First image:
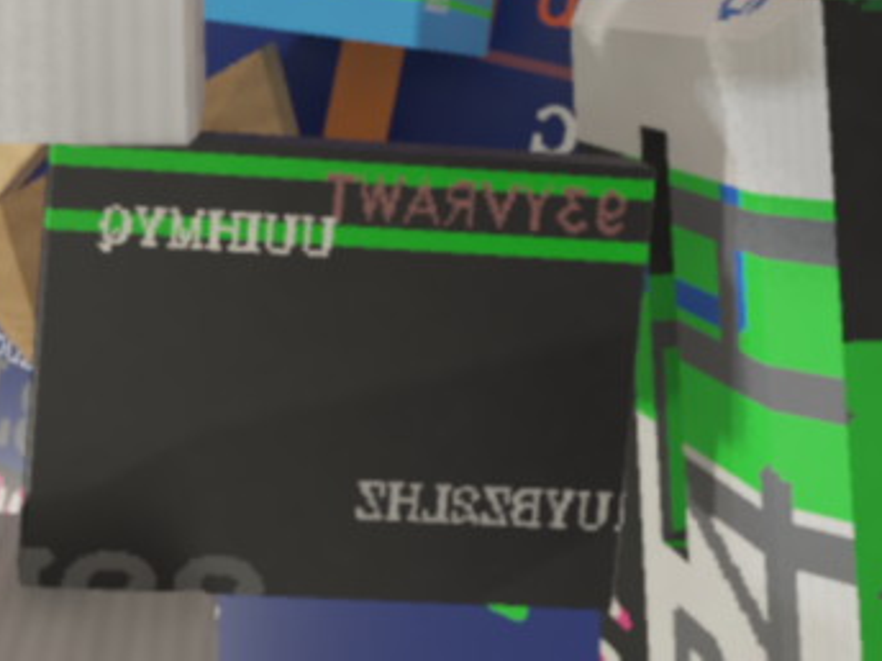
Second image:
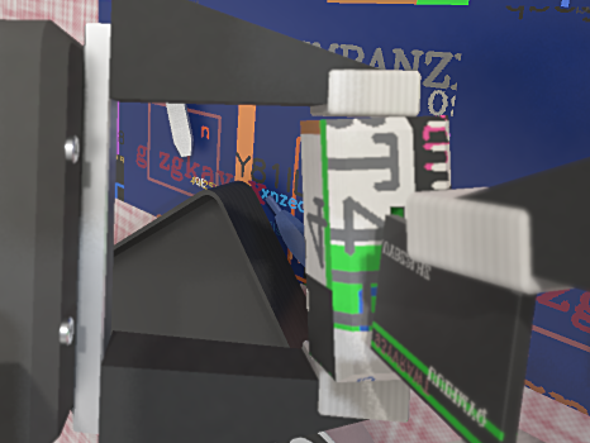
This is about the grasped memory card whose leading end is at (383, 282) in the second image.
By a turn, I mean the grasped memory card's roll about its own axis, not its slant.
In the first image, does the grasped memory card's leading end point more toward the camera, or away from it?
away

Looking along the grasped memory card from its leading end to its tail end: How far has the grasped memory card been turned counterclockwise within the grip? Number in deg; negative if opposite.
6

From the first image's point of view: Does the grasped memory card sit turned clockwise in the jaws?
yes

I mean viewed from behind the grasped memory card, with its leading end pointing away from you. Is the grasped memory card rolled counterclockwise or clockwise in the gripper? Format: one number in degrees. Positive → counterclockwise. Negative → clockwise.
-6

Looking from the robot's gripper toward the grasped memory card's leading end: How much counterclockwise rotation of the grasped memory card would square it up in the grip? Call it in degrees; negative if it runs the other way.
6
